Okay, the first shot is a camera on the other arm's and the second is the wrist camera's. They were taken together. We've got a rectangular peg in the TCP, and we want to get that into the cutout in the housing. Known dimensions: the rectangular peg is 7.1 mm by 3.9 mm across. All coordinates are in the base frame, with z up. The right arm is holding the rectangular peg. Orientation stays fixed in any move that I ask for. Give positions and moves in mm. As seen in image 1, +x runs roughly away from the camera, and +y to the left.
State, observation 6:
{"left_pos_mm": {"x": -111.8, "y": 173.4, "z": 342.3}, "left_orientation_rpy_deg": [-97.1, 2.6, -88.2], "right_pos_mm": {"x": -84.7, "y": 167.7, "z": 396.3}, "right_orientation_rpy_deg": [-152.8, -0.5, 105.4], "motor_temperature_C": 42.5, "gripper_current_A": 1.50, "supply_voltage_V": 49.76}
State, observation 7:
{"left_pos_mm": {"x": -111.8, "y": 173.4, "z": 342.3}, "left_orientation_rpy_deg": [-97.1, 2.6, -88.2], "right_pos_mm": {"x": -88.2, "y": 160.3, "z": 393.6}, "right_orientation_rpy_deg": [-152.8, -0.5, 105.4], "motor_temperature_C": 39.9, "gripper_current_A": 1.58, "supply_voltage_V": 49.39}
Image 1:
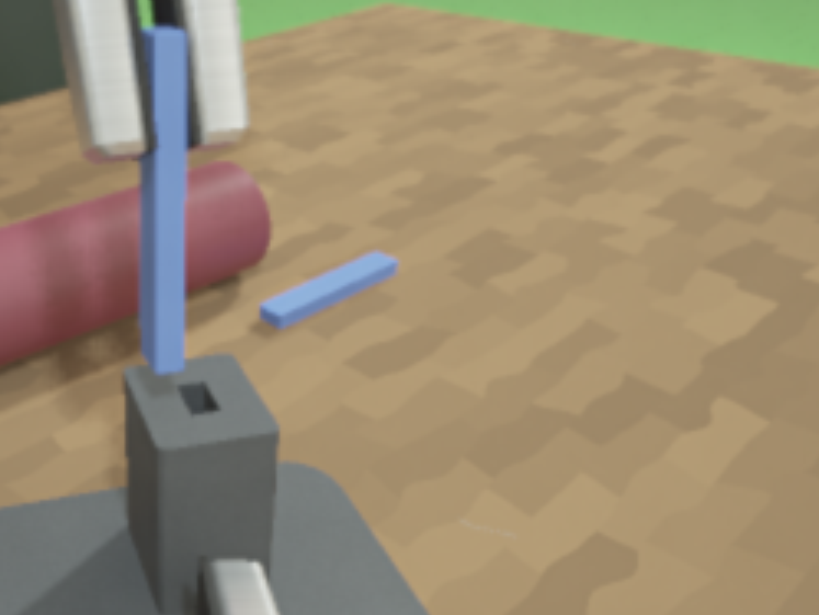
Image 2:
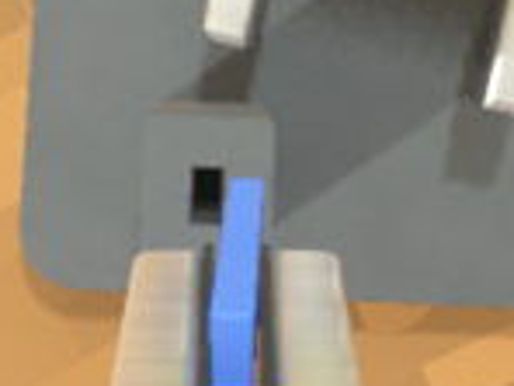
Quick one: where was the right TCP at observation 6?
{"x": -84.7, "y": 167.7, "z": 396.3}

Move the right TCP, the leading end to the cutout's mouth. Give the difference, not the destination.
{"x": 1.0, "y": -5.1, "z": -6.6}
